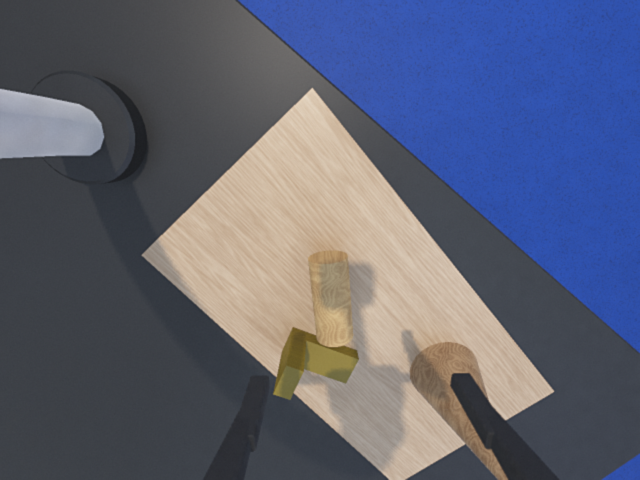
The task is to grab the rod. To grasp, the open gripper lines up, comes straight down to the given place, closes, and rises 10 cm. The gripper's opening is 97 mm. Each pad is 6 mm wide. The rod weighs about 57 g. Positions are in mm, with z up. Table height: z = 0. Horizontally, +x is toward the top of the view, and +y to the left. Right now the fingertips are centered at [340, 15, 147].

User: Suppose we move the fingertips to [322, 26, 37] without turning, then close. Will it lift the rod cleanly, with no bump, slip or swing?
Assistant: No

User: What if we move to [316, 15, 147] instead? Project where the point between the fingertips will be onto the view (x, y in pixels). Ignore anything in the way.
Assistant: [358, 416]

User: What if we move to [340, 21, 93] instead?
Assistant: [342, 324]
